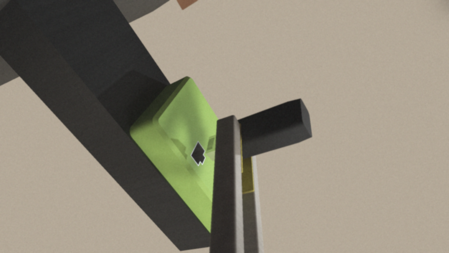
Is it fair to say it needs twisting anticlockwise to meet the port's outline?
No

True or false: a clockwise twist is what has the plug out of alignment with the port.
False
